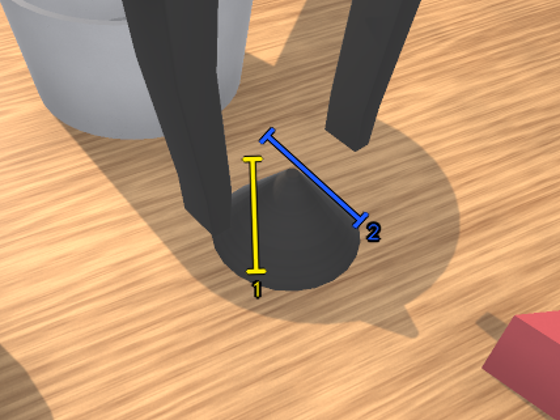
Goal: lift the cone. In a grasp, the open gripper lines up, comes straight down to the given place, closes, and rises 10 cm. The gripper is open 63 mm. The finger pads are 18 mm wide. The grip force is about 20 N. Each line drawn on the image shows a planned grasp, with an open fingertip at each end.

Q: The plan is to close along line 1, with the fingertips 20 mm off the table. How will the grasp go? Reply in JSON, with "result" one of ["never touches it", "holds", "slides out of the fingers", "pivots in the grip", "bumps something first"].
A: {"result": "slides out of the fingers"}
